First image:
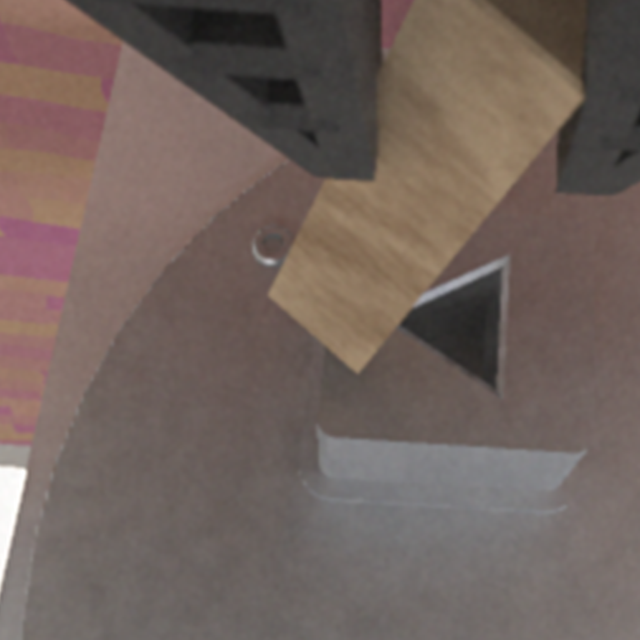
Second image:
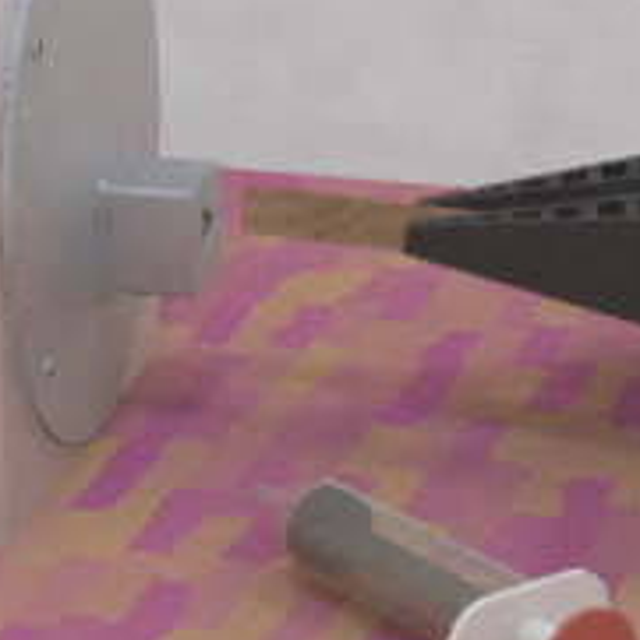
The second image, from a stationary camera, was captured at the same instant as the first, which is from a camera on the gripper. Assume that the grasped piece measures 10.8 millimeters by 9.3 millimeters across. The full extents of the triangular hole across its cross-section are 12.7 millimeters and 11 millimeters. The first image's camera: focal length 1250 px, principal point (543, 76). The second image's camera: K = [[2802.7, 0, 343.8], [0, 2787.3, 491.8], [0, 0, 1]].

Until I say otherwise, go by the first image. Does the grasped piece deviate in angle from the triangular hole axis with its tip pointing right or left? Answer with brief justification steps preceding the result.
Tip at (334, 311)
50 mm back along its center line: (502, 54)
If it were straight, that would be at (337, 29)
The difference has a component of 166.9 px right
At about 17.19 px/mm, that's 166.9 / 17.19 = 9.7 mm
Its tail end leans asin(9.7 / 50) = 11° that way, so its tip points left
So: left
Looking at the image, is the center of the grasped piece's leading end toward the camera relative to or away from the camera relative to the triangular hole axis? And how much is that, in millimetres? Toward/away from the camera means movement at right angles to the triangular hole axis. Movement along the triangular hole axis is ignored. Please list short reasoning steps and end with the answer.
The first image: tip at (334, 311), triangular hole at (463, 322)
The second image: tip at (247, 205), triangular hole at (207, 228)
Let g be the gap along the axis, d the offset away from the first image's camera, and s the offset to the right in the first image
s ≈ -12.3 mm
In the first image it looks -2.3 mm out along the axis: 0.32 g + 0.94 d + 0.14 s = -2.3
In the second image it looks 8.4 mm out along the axis: 0.98 g + 0.05 d - 0.21 s = 8.4
Solving: g = 6.1 mm, d = -2.7 mm
So: toward, 2.7 mm
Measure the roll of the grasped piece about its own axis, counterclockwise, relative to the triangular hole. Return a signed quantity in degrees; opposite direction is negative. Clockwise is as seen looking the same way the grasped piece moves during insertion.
-4
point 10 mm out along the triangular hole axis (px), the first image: (473, 287)
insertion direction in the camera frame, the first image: [-0.15, 0.48, 0.86]
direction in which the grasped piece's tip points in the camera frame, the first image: [-0.34, 0.46, 0.82]
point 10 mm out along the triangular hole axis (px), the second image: (253, 231)
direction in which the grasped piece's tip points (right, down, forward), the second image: [-0.93, -0.15, 0.34]
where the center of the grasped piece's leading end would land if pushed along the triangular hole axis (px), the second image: (219, 204)
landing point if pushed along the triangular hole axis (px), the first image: (334, 331)
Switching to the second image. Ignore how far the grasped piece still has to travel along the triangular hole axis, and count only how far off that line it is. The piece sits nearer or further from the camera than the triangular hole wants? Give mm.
Further, 11.3 mm.
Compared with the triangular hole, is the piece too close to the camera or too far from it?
Too far
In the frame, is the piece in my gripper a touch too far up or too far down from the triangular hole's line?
up
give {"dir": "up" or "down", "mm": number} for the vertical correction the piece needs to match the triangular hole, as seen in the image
{"dir": "down", "mm": 5.5}
